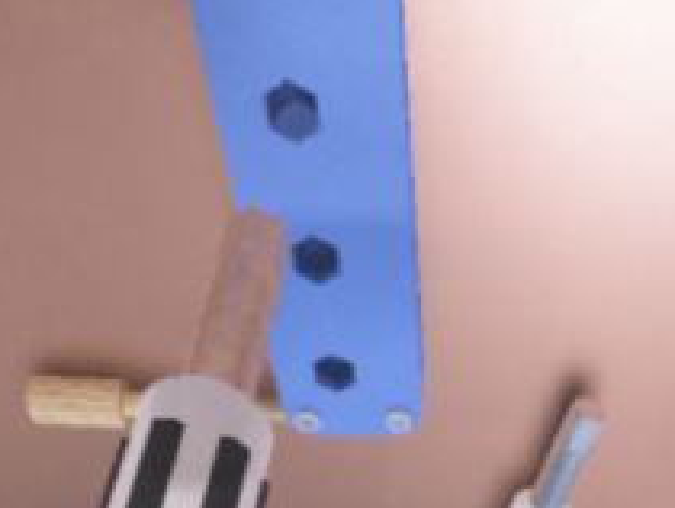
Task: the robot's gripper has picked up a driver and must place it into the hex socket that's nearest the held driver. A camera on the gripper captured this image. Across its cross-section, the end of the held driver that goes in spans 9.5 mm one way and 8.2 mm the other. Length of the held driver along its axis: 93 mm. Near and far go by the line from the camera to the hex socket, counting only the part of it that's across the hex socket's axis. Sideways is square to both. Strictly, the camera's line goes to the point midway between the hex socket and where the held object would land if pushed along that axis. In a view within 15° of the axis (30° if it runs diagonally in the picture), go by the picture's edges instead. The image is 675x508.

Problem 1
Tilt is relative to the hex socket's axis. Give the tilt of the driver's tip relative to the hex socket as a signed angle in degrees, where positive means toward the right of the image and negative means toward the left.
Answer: +2°
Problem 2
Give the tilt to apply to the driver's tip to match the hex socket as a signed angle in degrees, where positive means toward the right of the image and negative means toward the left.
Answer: -2°
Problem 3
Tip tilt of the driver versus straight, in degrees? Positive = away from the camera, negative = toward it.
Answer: -10°
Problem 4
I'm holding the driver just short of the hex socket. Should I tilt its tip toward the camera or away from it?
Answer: Away from the camera.
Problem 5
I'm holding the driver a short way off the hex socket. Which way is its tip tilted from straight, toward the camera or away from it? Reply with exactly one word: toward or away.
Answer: toward
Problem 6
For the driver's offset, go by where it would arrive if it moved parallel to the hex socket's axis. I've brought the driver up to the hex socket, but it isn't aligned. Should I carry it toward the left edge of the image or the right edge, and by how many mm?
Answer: The right edge, 0.8 mm
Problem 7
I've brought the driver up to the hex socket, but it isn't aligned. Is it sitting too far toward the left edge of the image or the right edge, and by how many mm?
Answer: The left edge, 0.8 mm
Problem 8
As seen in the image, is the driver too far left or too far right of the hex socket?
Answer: Too far left
